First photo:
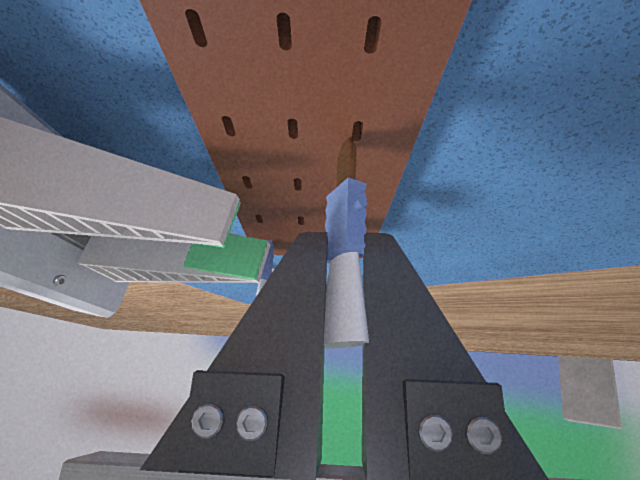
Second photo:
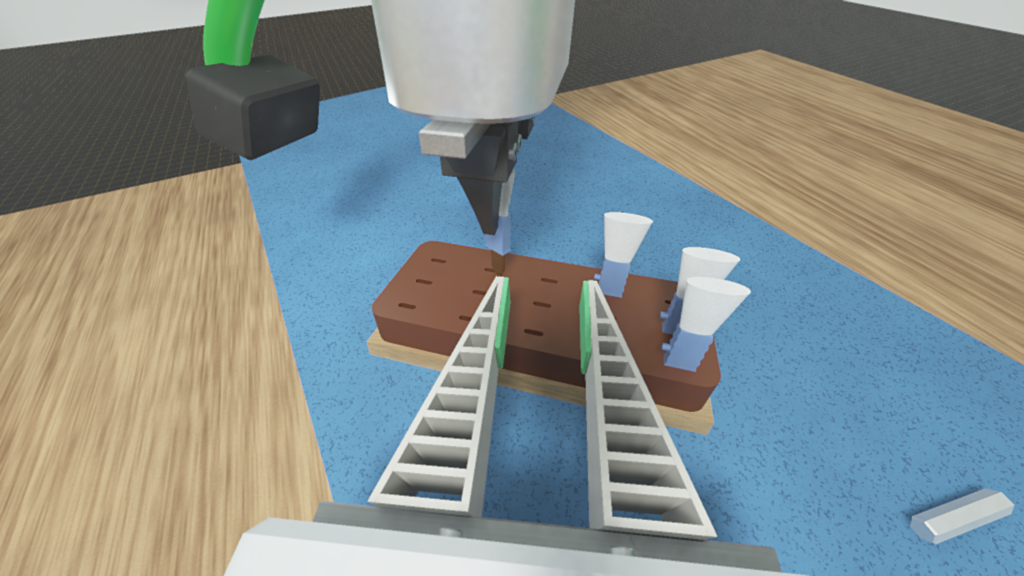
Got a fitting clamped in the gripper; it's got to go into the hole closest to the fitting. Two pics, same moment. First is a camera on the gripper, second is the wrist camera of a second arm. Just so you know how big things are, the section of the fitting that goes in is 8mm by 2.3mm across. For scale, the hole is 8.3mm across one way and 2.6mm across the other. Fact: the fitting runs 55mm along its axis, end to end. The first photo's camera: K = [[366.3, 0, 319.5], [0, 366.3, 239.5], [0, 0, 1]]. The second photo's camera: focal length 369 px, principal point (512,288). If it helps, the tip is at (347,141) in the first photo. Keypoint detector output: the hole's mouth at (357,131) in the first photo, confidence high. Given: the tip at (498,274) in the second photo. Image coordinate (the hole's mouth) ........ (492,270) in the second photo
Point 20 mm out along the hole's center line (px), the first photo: (357,196)
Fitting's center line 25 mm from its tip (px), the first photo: (344,222)
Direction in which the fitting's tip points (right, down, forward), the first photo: [0.05, -0.92, 0.38]
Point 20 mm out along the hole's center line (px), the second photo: (491,236)
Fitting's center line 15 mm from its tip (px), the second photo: (497,249)
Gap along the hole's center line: 0 mm
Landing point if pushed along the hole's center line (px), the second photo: (498,274)
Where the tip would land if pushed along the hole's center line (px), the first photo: (347,140)
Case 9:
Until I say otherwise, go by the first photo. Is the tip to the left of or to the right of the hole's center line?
Left
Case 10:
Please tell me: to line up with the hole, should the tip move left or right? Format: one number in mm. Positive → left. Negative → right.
-3
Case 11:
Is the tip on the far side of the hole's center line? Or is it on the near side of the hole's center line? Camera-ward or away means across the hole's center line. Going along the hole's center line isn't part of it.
Far side
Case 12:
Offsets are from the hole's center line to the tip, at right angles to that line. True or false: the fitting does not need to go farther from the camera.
True
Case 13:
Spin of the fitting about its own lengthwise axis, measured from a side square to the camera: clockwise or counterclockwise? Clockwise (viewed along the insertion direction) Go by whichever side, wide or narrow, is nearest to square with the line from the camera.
Clockwise
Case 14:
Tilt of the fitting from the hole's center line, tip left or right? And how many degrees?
1° right
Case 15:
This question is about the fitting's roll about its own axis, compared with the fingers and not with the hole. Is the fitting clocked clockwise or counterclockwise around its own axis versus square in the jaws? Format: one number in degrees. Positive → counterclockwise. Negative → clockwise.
-31
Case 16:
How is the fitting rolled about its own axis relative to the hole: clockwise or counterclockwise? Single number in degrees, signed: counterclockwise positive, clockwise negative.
-27
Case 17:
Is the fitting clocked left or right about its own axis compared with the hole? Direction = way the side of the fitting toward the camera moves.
Right
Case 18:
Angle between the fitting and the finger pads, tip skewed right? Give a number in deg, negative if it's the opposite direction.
1
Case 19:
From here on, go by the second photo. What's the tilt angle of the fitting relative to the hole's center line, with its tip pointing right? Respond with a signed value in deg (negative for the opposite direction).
0
